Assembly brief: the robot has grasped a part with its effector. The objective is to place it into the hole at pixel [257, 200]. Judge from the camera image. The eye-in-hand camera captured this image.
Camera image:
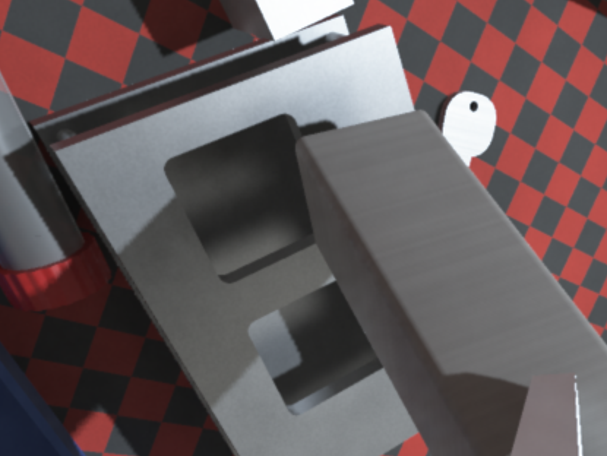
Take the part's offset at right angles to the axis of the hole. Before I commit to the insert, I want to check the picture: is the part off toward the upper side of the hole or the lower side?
It's off toward the upper side in the picture.

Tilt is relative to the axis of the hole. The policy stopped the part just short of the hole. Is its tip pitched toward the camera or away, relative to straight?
Its tip is pitched toward the camera.

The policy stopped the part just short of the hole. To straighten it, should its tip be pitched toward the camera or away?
Its tip should be pitched away from the camera.

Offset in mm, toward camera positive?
-17 mm

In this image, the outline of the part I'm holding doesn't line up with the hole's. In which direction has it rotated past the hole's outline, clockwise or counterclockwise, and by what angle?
Clockwise, 5°.

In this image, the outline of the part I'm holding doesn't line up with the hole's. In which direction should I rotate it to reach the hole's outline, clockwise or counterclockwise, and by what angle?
Counterclockwise, 5°.

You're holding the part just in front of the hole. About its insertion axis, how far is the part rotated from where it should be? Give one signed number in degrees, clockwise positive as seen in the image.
+5°

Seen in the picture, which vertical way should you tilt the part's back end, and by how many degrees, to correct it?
Up, 18°
